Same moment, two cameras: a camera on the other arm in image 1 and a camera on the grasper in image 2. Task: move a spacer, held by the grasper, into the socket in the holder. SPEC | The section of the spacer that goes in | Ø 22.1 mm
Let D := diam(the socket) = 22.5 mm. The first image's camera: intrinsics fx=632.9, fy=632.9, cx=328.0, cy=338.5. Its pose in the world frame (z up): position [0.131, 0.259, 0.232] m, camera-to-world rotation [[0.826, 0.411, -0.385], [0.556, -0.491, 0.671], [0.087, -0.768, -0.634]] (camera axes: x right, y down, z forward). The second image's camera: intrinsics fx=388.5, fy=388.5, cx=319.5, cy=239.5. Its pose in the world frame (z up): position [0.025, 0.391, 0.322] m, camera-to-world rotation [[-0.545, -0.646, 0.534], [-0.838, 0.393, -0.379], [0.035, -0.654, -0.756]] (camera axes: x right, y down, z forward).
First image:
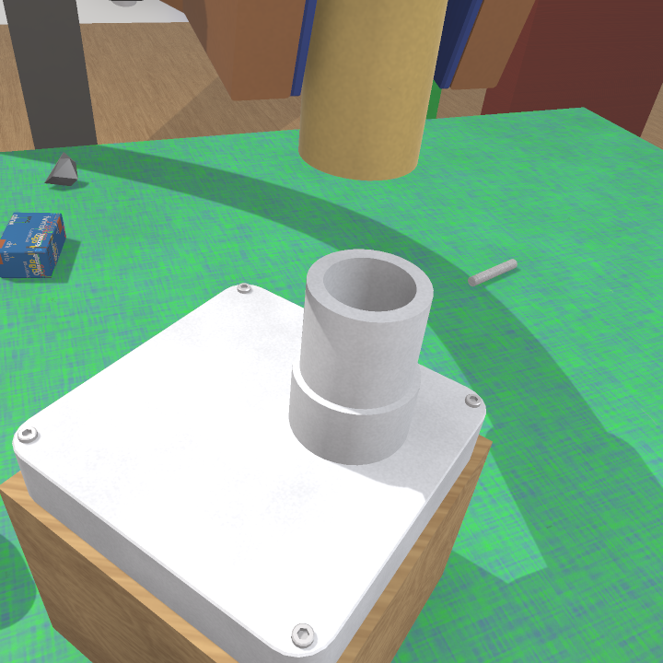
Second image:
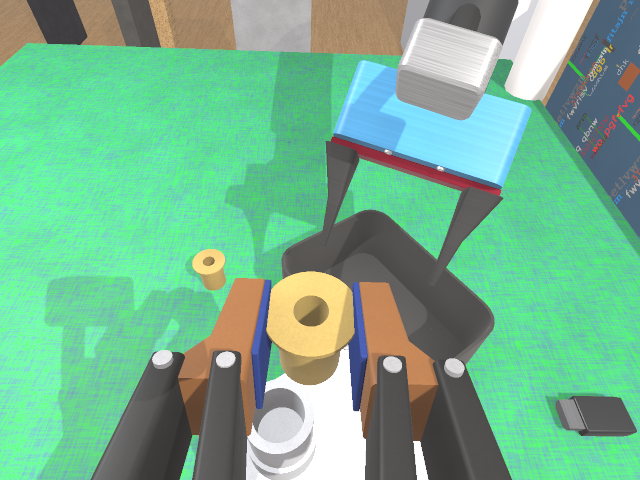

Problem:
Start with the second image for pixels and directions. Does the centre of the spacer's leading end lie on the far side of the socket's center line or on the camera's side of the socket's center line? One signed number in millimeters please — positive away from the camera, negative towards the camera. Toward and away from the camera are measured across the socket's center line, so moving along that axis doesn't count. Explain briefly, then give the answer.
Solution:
The second image: leading end at (309,355), socket at (278,414)
The first image: leading end at (358,153), socket at (370,283)
Let g be the gap along the axis, d the offset away from the second image's camera, and s the offset to the right in the second image
s ≈ 13.3 mm
In the second image it looks 17.4 mm out along the axis: 0.29 g + 0.95 d - 0.12 s = 17.4
In the first image it looks 23.1 mm out along the axis: 0.83 g - 0.45 d - 0.33 s = 23.1
Solving: g = 37.7 mm, d = 8.5 mm
=> 8.5
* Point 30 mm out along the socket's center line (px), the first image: (388,164)
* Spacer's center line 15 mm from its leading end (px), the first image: (368,69)
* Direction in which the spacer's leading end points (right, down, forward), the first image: [-0.09, 0.77, 0.63]
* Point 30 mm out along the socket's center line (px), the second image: (275,388)
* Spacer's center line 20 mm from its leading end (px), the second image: (310,329)
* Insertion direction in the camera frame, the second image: [-0.03, 0.65, 0.76]
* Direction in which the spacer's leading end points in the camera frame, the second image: [-0.03, 0.65, 0.76]
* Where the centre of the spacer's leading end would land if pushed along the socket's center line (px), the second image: (308,392)
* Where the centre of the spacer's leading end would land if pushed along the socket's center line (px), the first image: (338,315)
